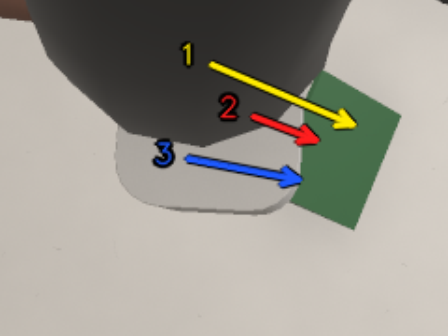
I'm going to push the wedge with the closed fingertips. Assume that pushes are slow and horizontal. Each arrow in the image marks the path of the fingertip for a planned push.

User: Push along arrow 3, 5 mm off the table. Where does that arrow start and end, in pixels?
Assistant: From [188, 158] to [298, 179]

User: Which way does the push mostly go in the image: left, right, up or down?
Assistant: right

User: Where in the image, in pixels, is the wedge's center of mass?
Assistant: [324, 147]

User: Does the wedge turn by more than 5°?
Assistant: Yes
